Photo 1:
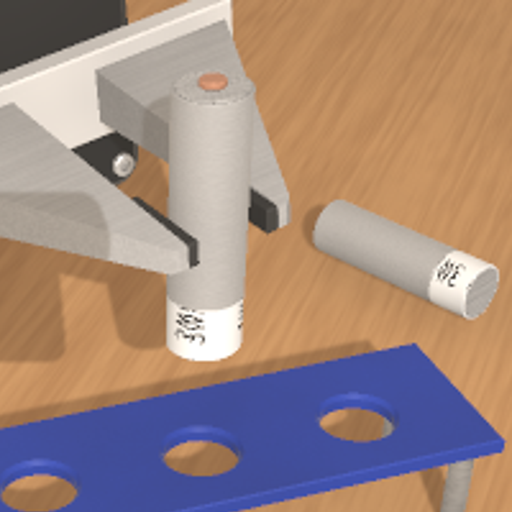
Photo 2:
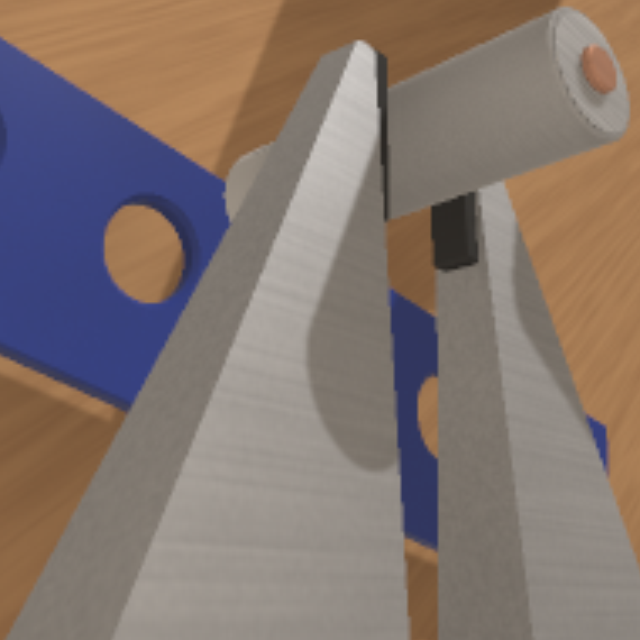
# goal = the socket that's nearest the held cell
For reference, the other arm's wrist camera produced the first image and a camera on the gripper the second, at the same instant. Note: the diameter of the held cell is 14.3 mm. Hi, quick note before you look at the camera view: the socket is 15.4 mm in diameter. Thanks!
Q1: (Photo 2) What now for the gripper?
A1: It's lined up and straight, so slide it straight in.
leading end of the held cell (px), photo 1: [203, 342]
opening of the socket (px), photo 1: [201, 450]
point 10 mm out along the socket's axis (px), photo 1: [202, 409]
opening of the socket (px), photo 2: [153, 249]
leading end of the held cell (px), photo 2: [266, 205]
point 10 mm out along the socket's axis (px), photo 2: [193, 233]
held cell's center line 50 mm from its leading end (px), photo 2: [593, 71]
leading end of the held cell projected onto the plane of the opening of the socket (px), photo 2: [155, 250]
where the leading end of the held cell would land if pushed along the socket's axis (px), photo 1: [199, 450]
